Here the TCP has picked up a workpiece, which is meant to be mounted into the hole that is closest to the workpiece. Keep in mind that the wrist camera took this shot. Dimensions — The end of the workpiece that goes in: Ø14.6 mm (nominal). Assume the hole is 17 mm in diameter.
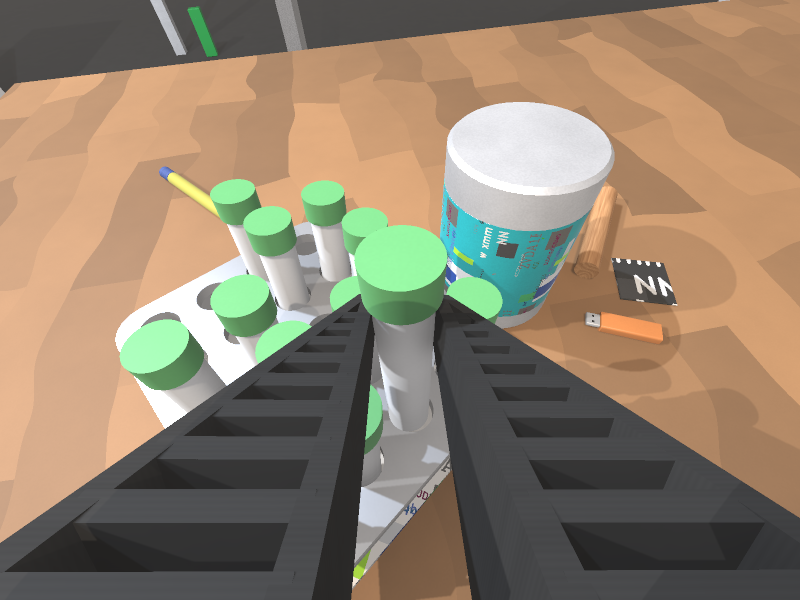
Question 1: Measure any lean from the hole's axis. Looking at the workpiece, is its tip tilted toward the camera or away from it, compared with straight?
away
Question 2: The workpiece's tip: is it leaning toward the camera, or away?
away
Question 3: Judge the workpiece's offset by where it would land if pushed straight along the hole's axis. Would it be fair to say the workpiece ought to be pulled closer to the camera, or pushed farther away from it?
pushed
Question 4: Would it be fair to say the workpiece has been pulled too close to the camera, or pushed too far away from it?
pulled
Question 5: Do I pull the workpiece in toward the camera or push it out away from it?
Push it out away from the camera, 3 mm.
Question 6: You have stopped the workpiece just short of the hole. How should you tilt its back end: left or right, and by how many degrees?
Right, 3°
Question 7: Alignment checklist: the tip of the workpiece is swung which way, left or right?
right
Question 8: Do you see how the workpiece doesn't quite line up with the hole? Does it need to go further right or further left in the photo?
It needs to go further right.
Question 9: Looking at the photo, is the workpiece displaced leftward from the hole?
Yes
